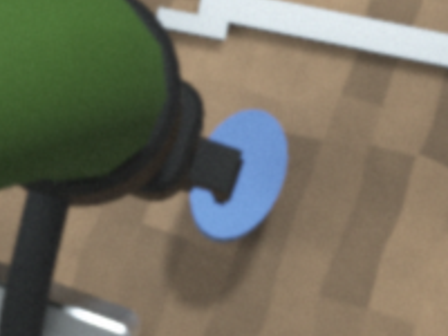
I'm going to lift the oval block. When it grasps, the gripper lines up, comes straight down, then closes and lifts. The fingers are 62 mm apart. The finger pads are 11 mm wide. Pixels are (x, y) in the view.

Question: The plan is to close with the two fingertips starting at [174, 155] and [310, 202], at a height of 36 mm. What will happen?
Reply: It's held firmly, and lifts cleanly.
